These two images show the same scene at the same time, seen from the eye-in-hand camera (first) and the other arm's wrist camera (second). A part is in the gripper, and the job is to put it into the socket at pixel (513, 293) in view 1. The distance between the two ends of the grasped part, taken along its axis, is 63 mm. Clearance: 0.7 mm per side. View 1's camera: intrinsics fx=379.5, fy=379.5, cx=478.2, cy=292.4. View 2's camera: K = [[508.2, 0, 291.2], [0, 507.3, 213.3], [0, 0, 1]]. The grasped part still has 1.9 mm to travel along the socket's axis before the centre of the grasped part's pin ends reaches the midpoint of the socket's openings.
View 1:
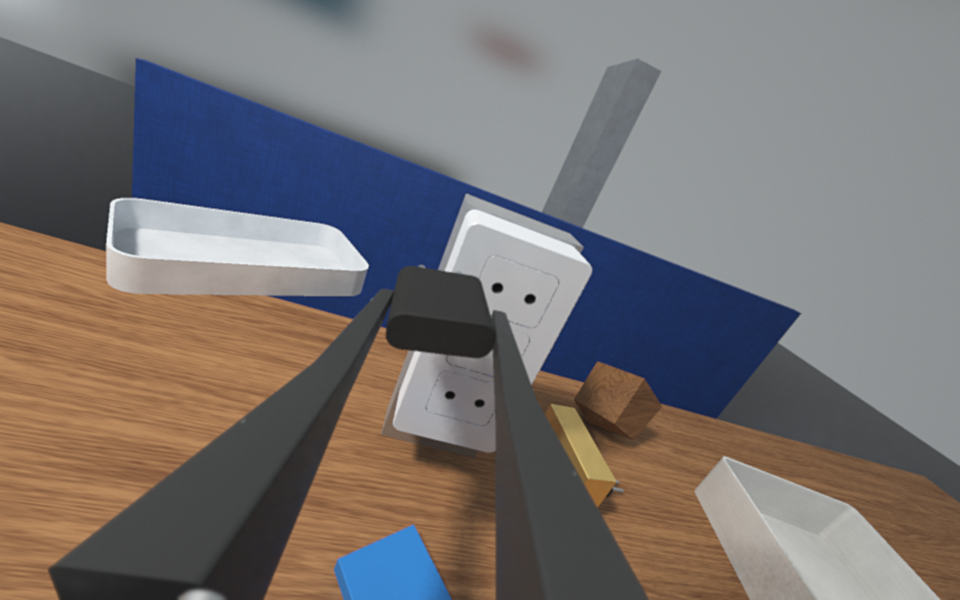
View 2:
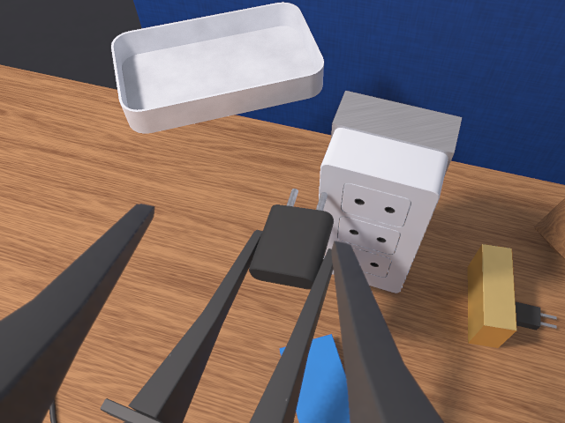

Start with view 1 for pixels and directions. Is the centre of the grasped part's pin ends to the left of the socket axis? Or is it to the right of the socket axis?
Left
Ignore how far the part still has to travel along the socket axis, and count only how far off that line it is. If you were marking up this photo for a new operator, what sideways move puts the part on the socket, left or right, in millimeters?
Right, 36.7 mm
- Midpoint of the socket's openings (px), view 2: [374, 205]
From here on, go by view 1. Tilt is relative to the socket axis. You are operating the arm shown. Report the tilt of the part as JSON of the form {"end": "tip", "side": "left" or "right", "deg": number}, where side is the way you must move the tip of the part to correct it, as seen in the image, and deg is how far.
{"end": "tip", "side": "right", "deg": 3}
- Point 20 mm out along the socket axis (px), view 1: [519, 310]
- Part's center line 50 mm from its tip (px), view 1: [441, 319]
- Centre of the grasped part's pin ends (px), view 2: [309, 191]
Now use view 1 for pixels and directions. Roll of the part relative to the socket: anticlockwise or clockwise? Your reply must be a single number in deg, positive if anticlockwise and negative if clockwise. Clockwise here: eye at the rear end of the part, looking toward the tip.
9
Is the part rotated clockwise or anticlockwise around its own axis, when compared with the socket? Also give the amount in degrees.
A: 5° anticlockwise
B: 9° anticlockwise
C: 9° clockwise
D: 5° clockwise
B
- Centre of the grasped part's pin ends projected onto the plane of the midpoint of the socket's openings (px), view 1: [439, 270]
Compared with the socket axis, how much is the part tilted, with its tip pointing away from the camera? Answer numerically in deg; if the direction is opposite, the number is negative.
-1
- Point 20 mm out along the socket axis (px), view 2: [366, 232]
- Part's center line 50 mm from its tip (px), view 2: [287, 260]
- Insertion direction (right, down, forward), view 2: [0.32, -0.80, 0.50]
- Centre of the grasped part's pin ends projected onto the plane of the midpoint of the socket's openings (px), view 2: [310, 189]
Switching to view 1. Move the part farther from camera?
Yes
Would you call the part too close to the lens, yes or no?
Yes
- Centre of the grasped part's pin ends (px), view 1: [439, 271]
